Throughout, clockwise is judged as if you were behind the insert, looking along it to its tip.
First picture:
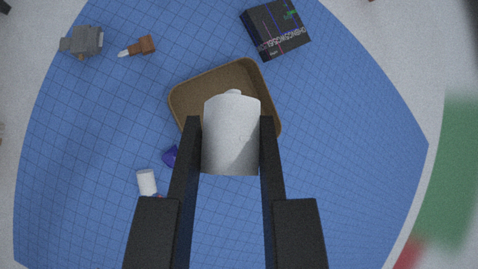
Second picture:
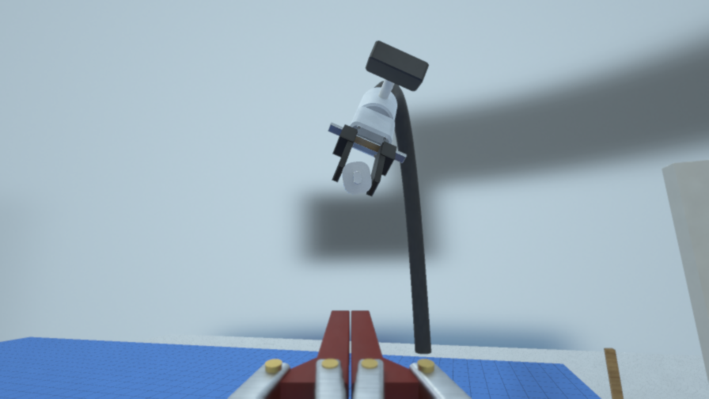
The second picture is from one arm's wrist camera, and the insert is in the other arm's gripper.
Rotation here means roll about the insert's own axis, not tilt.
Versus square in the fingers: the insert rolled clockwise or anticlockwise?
clockwise
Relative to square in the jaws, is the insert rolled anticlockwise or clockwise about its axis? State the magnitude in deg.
clockwise, 31°
